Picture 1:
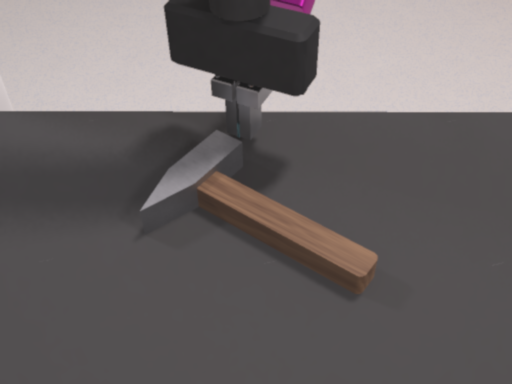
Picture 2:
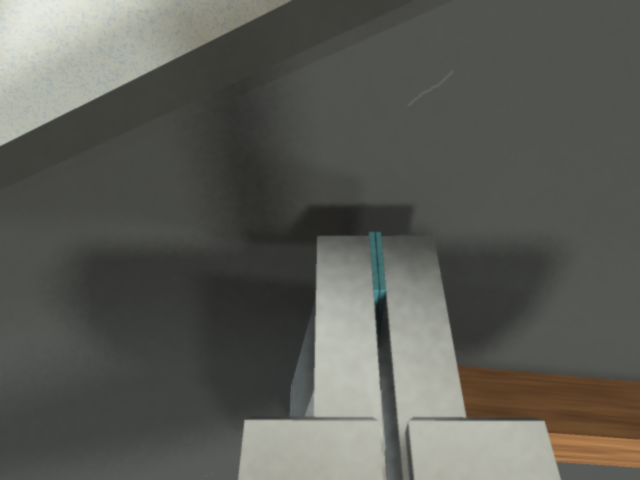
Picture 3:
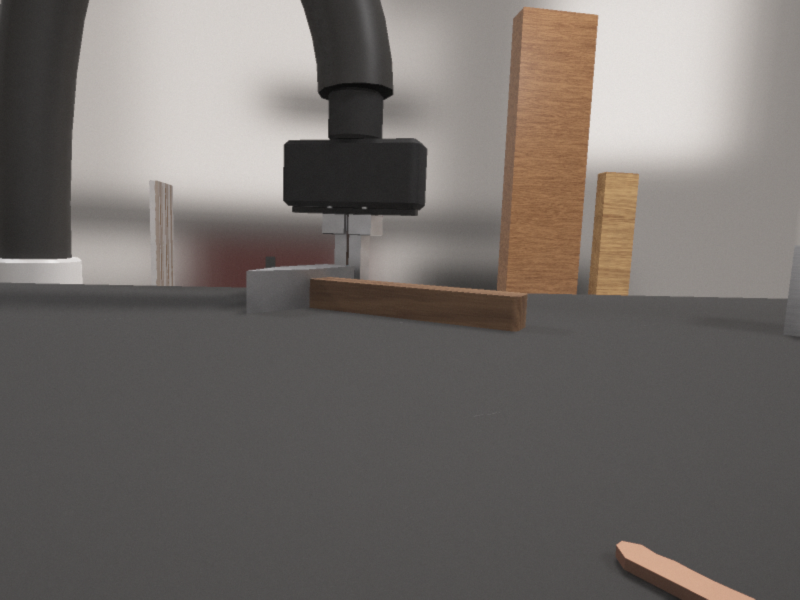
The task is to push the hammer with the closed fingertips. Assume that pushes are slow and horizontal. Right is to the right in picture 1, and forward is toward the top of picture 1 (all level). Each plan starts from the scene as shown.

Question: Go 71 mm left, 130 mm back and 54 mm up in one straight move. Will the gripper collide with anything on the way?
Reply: Yes

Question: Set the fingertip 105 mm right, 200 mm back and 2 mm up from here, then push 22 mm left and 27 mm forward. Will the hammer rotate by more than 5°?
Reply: No

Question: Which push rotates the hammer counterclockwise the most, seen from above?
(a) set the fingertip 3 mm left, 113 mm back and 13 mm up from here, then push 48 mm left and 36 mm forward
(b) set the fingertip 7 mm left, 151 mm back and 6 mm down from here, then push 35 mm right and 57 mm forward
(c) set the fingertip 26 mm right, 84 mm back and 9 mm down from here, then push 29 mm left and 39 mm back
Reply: (b)

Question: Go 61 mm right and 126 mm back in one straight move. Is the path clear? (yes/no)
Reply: no

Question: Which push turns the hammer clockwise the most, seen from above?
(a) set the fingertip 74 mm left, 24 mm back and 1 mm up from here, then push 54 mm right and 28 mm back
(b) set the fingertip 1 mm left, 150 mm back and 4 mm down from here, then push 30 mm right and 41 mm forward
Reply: (a)

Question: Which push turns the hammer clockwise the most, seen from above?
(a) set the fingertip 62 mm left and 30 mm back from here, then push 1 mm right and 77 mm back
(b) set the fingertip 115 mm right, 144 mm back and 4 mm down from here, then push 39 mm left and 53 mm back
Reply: (b)
